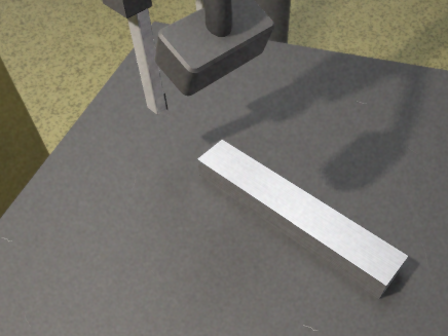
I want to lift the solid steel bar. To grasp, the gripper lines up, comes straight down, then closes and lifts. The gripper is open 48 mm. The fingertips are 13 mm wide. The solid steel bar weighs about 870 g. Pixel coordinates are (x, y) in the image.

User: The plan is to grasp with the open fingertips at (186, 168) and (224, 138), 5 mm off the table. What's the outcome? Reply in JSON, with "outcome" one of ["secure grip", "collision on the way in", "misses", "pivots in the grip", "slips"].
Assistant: {"outcome": "misses"}
